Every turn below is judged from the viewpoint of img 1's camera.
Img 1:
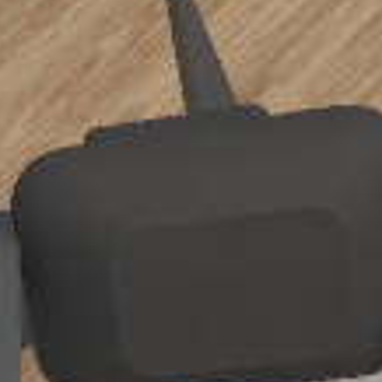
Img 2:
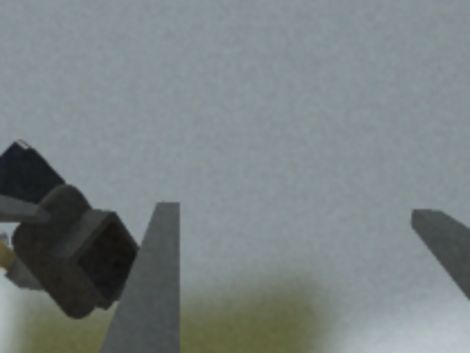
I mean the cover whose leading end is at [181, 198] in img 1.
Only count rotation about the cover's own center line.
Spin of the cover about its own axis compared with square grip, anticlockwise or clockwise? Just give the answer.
anticlockwise
